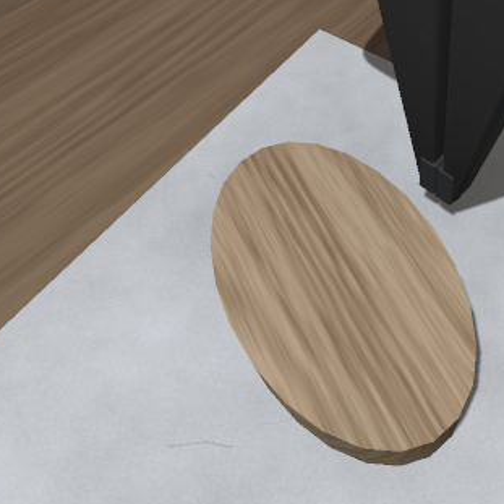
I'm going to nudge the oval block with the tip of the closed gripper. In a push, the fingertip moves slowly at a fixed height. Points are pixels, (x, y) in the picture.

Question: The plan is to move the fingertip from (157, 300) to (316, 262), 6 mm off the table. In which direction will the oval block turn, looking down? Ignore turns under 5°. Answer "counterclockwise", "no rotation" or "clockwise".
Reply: clockwise
